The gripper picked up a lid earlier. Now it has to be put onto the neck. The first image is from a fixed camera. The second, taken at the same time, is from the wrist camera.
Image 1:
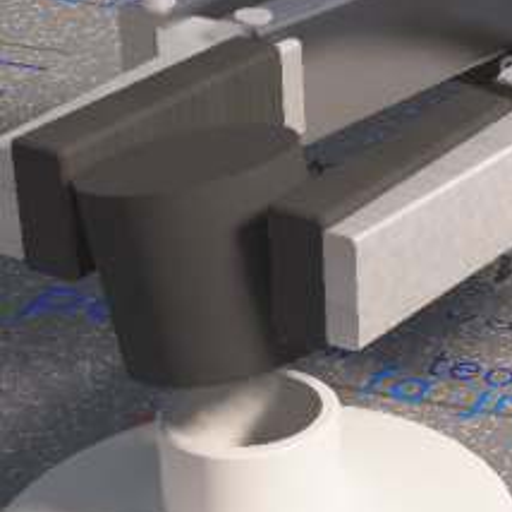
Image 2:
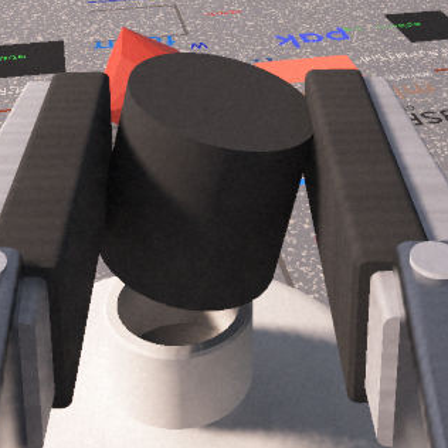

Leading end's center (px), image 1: [235, 343]
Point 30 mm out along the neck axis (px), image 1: [233, 174]
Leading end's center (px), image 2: [185, 246]
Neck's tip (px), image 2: [178, 301]

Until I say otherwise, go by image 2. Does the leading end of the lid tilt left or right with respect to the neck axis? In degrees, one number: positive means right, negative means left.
-13
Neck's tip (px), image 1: [248, 408]
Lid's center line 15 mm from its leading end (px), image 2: [210, 149]
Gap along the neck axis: 8.5 mm
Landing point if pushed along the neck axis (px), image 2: [186, 300]

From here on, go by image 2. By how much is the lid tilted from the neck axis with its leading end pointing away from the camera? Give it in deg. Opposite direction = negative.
1
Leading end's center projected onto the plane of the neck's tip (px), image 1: [239, 406]
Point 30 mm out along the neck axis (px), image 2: [174, 100]

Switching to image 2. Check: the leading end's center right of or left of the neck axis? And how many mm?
1.1 mm right

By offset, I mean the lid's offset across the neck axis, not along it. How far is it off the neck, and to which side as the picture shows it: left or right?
1.1 mm to the right
